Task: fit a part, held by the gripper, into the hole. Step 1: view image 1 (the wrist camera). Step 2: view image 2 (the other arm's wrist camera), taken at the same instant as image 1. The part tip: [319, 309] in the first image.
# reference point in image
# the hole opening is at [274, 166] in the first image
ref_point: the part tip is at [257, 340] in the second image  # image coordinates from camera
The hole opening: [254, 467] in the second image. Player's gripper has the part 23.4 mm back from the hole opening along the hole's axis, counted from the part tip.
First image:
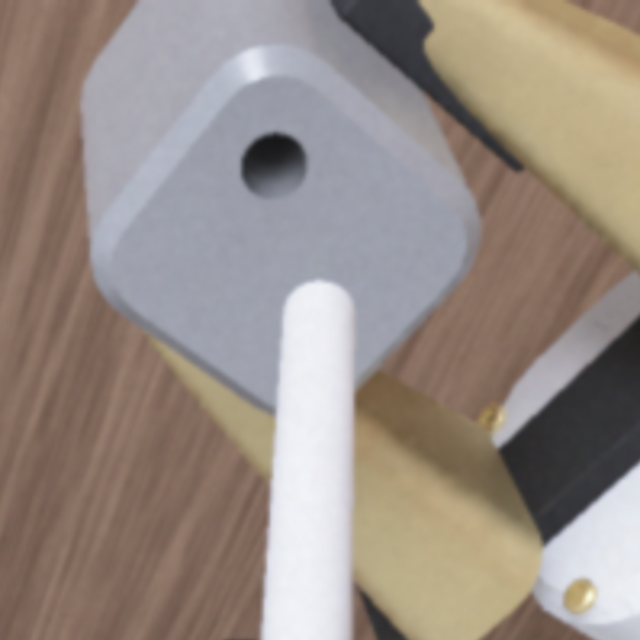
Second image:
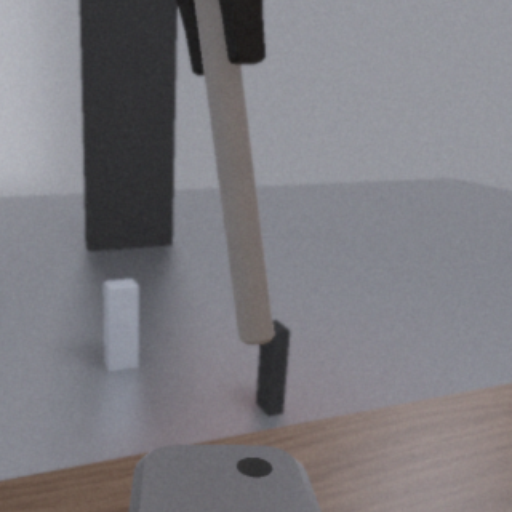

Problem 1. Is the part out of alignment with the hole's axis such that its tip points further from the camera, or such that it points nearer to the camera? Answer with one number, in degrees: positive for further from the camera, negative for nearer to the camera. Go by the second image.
-4

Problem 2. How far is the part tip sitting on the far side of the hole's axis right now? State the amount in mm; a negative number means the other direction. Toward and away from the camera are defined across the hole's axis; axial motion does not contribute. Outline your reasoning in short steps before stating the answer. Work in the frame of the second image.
The second image: tip at [257, 340], hole at [254, 467]
The first image: tip at [319, 309], hole at [274, 166]
Let g be the gap along the axis, d the offset away from the second image's camera, and s the offset to the right in the second image
s ≈ -0.3 mm
In the second image it looks 19.0 mm out along the axis: 0.85 g + 0.52 d = 19.0
In the first image it looks 11.2 mm out along the axis: 0.41 g - 0.82 d - 0.39 s = 11.2
Solving: g = 23.4 mm, d = -1.8 mm
Answer: -1.8

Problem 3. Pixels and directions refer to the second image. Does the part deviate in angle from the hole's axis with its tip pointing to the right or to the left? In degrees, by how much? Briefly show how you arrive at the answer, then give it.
Tip at [257, 340]
50 mm back along its center line: [216, 17]
If it were straight, that would be at [269, 6]
The difference has a component of 53.7 px to the left
At about 6.92 px/mm, that's 53.7 / 6.92 = 7.8 mm
Its back end leans asin(7.8 / 50) = 9° that way, so its tip points to the right
Answer: right, 9°
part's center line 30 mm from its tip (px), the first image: [310, 553]
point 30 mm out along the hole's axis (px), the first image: [320, 334]
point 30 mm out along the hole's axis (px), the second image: [260, 297]
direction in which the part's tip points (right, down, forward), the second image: [0.14, 0.98, 0.12]
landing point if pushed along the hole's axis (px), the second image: [252, 472]
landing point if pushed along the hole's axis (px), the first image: [284, 182]
